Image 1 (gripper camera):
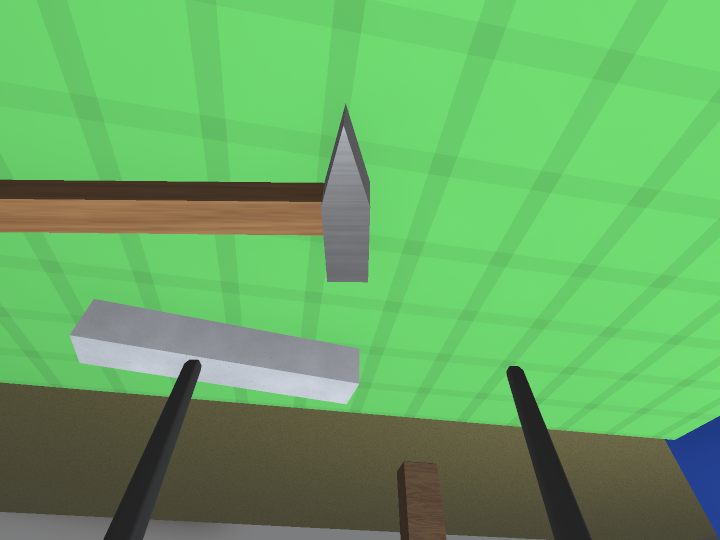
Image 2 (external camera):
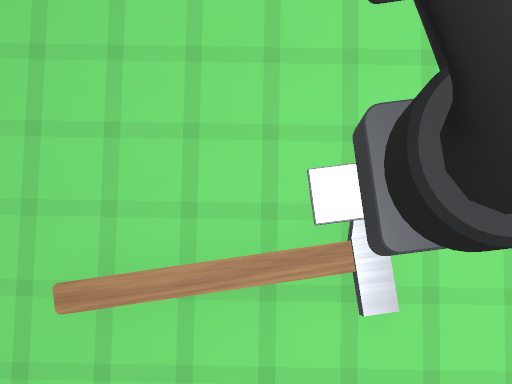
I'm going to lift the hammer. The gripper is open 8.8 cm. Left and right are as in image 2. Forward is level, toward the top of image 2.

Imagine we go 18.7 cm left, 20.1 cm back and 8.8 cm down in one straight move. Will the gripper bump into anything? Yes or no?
No
